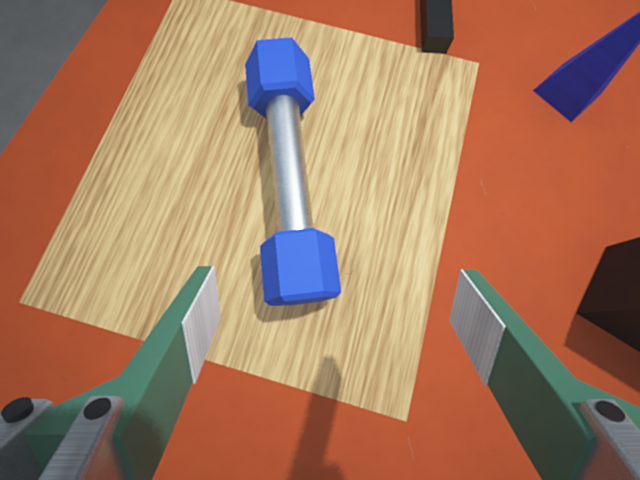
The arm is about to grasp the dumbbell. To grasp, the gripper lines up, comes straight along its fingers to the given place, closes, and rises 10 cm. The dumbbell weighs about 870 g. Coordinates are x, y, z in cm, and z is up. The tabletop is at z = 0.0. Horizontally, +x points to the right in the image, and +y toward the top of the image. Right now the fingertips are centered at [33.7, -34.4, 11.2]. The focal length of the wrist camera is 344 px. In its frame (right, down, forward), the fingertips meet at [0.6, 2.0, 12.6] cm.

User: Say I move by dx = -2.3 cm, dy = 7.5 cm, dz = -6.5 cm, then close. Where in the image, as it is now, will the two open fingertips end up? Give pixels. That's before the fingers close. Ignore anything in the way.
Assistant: [217, 178] and [361, 181]

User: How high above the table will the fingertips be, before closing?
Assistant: 4.8 cm

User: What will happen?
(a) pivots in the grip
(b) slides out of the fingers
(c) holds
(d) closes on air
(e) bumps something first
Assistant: d
